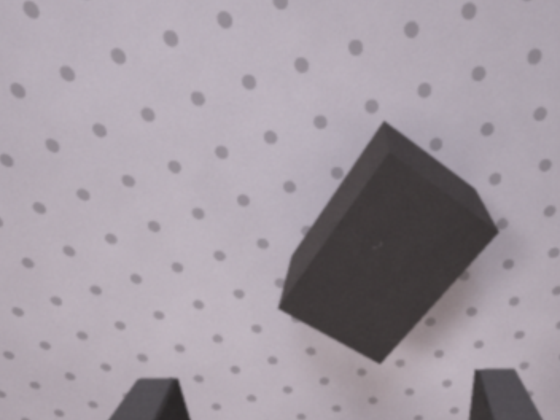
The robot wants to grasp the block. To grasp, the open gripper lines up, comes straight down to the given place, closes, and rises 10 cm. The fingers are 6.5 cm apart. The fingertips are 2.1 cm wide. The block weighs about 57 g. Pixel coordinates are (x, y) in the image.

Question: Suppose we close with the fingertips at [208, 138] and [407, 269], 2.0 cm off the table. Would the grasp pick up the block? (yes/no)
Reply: no
